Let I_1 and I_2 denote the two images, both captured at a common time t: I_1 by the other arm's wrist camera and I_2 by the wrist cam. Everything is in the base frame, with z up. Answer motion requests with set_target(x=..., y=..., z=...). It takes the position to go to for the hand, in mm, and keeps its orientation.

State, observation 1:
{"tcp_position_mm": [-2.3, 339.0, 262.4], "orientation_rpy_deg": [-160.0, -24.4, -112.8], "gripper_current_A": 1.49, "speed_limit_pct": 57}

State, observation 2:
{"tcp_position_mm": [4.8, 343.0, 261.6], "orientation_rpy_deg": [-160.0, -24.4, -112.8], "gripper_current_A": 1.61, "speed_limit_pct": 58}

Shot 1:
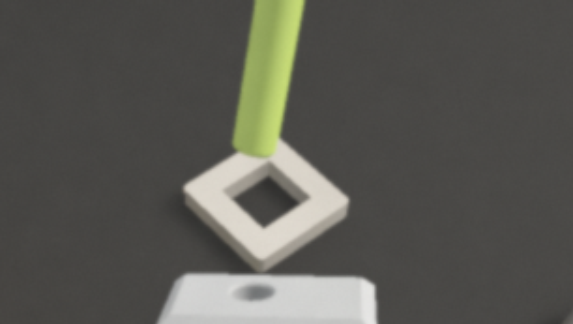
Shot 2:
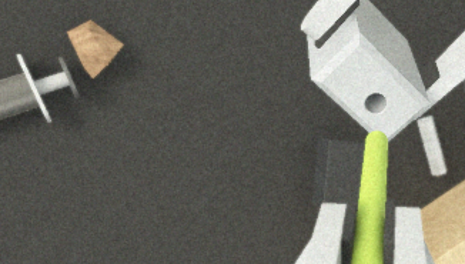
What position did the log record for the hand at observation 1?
[-2.3, 339.0, 262.4]
